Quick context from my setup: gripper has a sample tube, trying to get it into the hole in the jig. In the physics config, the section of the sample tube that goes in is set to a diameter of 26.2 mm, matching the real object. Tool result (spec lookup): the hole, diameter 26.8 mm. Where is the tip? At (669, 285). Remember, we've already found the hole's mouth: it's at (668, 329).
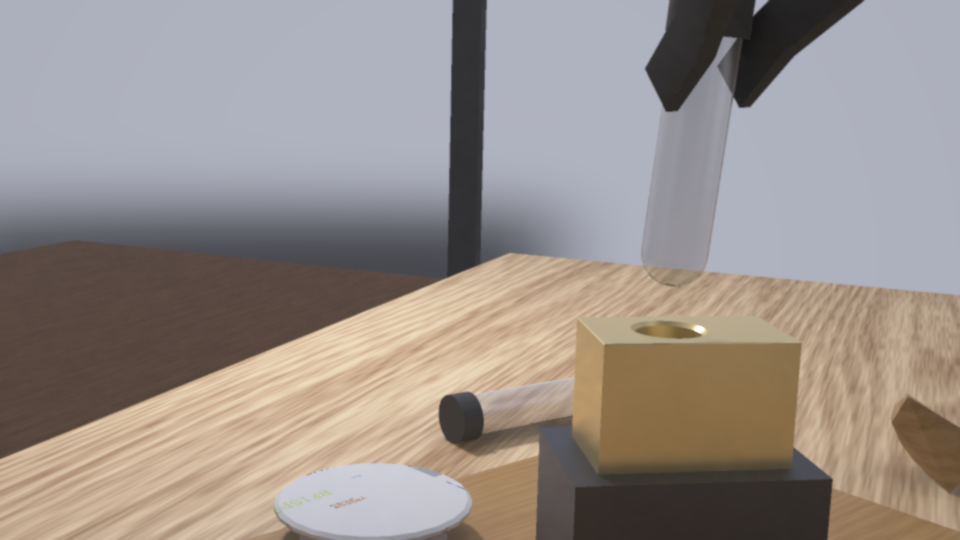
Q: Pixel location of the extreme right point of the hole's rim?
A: (702, 331)
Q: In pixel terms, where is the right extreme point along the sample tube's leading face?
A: (676, 286)
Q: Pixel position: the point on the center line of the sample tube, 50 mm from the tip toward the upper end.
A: (688, 159)
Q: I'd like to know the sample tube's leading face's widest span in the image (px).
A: 13 px
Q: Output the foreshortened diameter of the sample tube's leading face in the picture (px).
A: 3 px
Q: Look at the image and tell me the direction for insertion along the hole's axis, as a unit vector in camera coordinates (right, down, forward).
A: [-0.02, 0.98, 0.18]
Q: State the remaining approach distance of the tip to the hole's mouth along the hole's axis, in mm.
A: 17.4 mm
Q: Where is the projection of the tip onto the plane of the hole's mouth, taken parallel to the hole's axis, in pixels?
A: (667, 328)
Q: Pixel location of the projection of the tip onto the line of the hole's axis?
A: (671, 286)
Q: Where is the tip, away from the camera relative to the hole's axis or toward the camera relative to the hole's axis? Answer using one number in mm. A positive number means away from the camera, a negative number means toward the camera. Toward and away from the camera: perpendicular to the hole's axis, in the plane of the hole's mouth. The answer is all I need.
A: 2.0
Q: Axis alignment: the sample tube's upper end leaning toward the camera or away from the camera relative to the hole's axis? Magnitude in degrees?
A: toward, 1 degree
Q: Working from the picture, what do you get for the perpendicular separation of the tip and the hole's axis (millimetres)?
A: 2.0 mm
